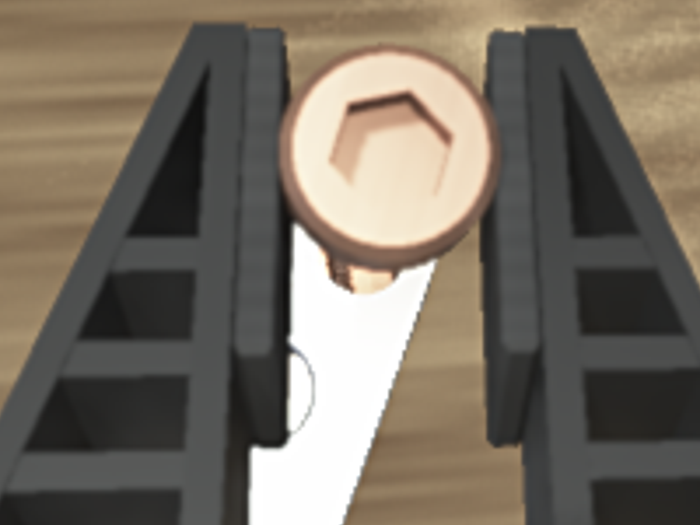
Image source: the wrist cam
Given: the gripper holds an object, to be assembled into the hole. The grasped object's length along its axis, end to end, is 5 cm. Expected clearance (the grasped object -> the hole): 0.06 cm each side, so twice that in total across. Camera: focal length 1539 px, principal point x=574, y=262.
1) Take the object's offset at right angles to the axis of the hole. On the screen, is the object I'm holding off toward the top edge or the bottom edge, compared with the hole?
top
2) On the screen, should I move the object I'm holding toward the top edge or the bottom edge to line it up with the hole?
bottom
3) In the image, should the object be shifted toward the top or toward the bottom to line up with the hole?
Toward the bottom
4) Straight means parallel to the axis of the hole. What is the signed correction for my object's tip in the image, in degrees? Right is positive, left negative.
3°
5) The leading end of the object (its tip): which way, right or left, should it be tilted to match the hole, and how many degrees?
Right, 3°
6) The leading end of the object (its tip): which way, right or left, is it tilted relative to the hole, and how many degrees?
Left, 3°
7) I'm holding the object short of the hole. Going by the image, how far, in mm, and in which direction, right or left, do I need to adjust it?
8.8 mm, left
